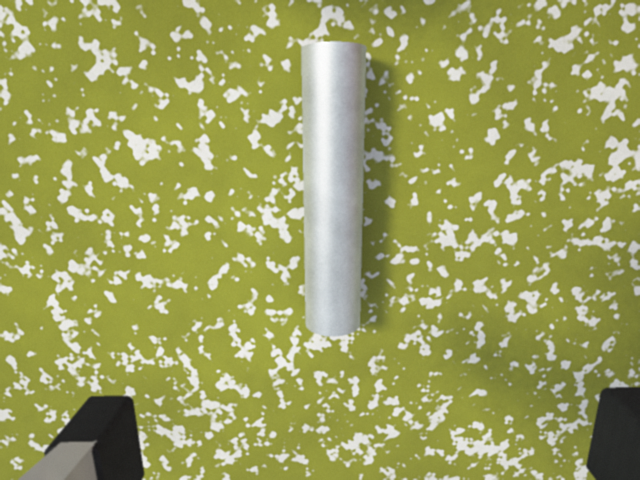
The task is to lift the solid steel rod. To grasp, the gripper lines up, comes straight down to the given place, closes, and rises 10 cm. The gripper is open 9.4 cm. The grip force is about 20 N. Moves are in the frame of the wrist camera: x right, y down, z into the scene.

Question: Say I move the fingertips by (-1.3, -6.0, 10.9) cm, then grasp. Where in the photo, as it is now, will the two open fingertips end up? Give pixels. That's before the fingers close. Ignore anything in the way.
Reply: (214, 198) and (413, 195)

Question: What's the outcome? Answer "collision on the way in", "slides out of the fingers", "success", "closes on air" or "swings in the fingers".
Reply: success

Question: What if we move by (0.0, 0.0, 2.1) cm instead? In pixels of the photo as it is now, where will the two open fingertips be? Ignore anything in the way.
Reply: (175, 398) and (538, 391)

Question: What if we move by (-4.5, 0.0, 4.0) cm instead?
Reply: (50, 374) and (359, 369)

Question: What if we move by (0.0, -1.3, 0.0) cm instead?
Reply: (141, 375) and (593, 368)
